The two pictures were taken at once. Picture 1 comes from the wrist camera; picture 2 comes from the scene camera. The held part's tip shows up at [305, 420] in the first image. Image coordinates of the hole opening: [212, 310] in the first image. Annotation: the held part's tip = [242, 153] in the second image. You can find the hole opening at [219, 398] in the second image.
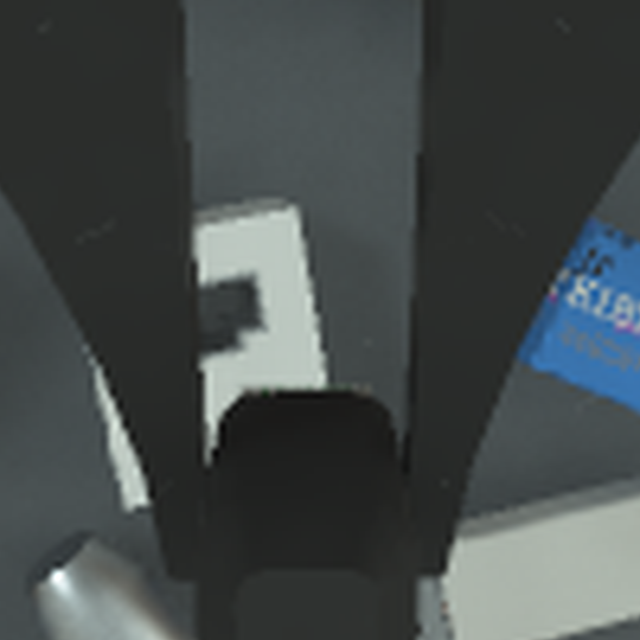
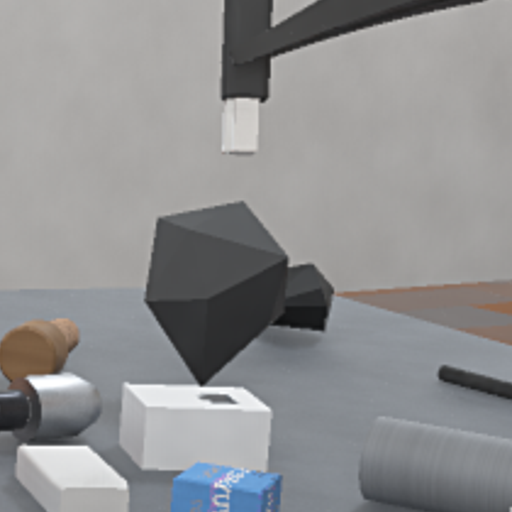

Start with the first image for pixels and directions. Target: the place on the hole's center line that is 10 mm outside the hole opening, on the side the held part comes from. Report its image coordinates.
[222, 322]
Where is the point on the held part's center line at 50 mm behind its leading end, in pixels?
[307, 617]
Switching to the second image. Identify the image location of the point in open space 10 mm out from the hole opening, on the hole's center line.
[222, 364]
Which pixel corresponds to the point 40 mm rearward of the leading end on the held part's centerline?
[247, 11]
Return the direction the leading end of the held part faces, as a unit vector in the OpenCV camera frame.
[-0.04, 1.00, -0.04]
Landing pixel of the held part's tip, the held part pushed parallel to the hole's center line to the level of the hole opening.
[220, 398]
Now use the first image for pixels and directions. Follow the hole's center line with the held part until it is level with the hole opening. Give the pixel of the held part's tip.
[205, 308]
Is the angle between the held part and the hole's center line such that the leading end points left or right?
Right
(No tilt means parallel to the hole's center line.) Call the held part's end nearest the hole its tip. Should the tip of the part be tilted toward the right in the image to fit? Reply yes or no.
no
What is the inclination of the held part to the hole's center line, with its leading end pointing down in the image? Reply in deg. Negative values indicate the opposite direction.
-2
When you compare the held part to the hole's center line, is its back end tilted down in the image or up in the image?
Down
